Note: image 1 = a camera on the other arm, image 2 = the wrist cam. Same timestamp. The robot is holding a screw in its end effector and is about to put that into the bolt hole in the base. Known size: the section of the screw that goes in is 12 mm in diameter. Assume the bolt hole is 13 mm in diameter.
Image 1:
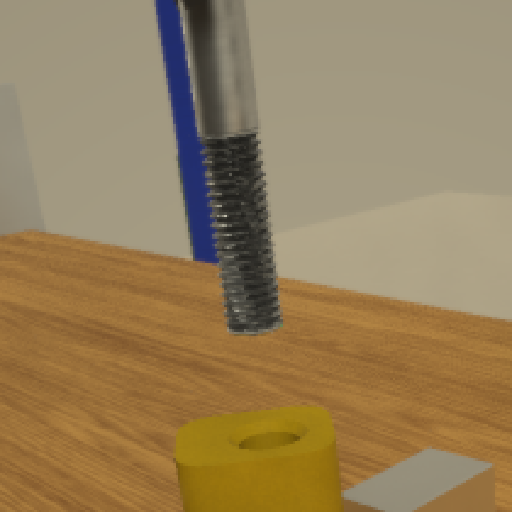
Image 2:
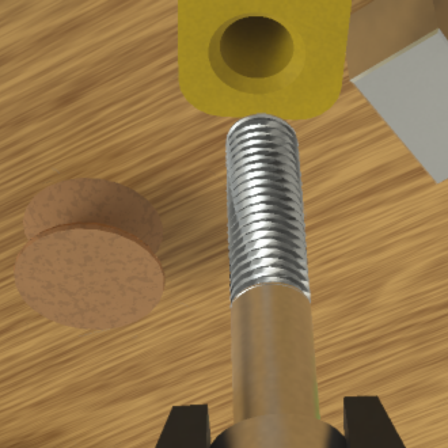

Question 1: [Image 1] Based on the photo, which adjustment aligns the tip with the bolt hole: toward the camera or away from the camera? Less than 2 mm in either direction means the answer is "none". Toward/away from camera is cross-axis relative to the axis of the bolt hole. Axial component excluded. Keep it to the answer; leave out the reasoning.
none
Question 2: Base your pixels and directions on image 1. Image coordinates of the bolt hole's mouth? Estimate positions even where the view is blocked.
(267, 433)
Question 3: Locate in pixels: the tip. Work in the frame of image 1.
(255, 328)
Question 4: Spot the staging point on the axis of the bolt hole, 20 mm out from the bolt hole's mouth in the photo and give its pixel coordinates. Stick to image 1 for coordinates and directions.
(255, 342)
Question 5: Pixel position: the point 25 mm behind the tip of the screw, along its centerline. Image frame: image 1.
(238, 201)
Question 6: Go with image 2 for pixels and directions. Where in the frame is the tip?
(261, 140)
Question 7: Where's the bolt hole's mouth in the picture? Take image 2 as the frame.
(257, 54)
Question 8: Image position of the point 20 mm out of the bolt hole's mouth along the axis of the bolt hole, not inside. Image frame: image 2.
(261, 127)
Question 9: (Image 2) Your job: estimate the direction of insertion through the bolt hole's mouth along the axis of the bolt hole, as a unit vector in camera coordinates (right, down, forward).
[-0.12, -0.78, 0.61]
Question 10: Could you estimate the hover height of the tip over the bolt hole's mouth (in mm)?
23
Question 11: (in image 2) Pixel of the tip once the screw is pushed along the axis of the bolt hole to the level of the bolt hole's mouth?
(257, 56)
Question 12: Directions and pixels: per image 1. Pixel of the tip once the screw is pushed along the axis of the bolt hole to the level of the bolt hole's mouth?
(269, 433)
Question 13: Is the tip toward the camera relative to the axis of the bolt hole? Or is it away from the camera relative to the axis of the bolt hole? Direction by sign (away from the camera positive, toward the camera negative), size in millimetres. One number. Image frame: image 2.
0
